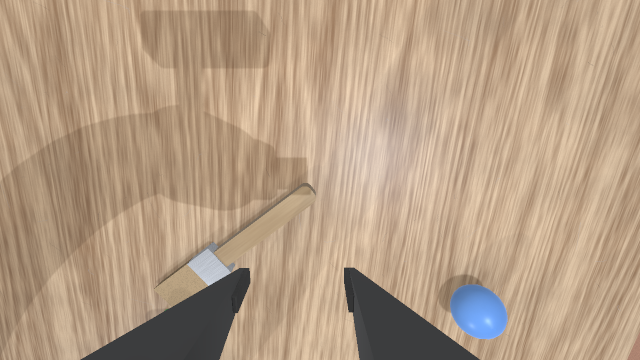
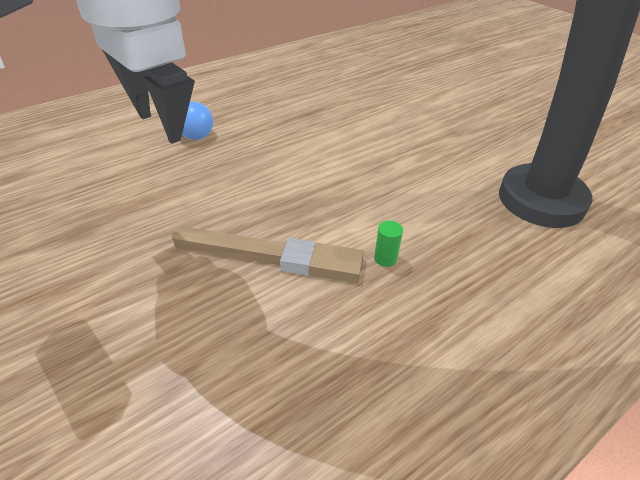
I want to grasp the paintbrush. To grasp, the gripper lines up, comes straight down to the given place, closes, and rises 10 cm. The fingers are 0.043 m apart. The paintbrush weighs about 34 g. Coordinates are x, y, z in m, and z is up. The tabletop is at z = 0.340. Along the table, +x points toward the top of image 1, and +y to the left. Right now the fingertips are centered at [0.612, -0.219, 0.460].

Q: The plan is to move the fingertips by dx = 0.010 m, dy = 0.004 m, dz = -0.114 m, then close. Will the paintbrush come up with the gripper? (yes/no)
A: no

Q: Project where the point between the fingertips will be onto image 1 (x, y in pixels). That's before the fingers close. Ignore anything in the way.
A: [303, 187]

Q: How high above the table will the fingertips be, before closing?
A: 0.006 m

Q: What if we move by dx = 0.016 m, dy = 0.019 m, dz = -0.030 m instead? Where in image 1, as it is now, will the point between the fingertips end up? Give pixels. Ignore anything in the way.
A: [266, 217]

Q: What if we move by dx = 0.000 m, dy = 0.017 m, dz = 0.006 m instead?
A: [257, 282]
